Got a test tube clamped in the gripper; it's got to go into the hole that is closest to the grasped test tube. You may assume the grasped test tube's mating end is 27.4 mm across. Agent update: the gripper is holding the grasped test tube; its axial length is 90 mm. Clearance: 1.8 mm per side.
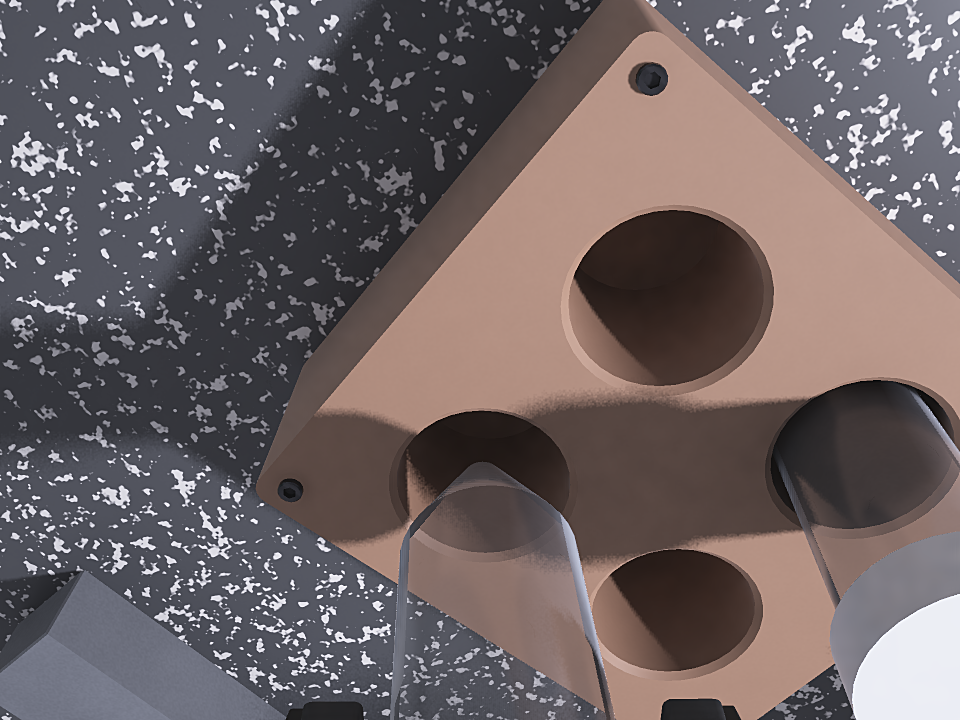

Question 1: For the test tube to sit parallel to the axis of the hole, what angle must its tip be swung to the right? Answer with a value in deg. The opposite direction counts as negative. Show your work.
Tip at (482, 478)
50 mm back along its center line: (498, 679)
If it were straight, that would be at (469, 701)
The difference has a component of 27.1 px to the right
At about 7.69 px/mm, that's 27.1 / 7.69 = 3.5 mm
Its rear end leans asin(3.5 / 50) = 4° that way, so its tip points to the left
Answer: 4

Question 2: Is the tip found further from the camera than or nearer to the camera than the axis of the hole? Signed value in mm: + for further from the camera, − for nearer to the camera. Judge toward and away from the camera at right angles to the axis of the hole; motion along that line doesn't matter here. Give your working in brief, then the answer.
Tip at (482, 478), hole at (483, 488)
Gap along the axis ≈ 0.5 mm
Pushed straight in, it lands at (482, 476)
Its miss has a component of 11.9 px nearer to the camera
Scale that way ≈ 4.64 px/mm
Offset = 11.9 / 4.64 = 2.6 mm
Answer: -2.6

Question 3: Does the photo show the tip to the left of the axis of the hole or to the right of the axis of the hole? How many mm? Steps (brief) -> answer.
Tip at (482, 478), hole at (483, 488)
Gap along the axis ≈ 0.5 mm
Pushed straight in, it lands at (482, 476)
Its miss has a component of 1.4 px to the left
Scale that way ≈ 5.67 px/mm
Offset = 1.4 / 5.67 = 0.2 mm
Answer: 0.2 mm left

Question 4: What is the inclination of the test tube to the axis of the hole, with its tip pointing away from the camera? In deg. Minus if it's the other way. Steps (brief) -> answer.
If it were straight, the test tube would be seen about 35° from end-on
It's seen about 31° from end-on
Its rear end leans 35 - 31 = 4° nearer to the camera, so its tip points further from the camera
Answer: 4

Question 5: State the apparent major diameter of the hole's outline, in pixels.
174

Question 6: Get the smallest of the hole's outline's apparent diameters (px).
142

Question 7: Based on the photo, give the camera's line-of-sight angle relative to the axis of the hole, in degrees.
36

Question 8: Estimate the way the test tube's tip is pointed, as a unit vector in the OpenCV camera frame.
[-0.04, -0.41, 0.91]
